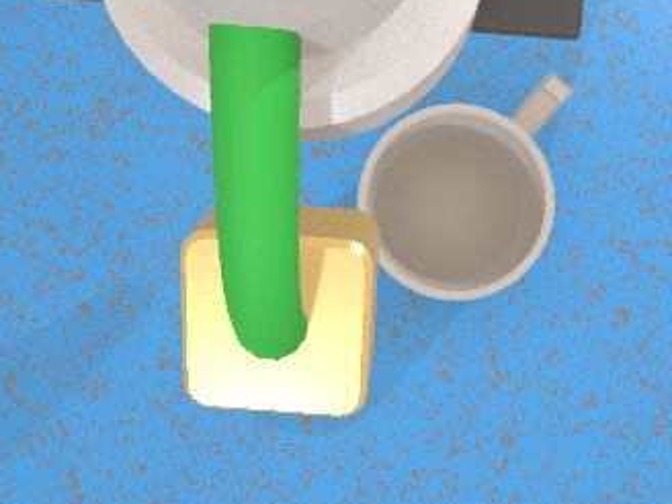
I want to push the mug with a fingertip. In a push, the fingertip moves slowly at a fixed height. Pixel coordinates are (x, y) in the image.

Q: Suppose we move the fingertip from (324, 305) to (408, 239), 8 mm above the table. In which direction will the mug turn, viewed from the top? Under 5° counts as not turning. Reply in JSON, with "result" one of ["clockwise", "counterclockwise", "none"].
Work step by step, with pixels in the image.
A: In the image, it goes mostly right.
The center of mass is at (459, 195). Projected to the push's height, it's at (456, 198).
The push's line passes through the center of mass.
Pushing right, through the center of mass, slides it with almost no turn.
Answer: {"result": "none"}
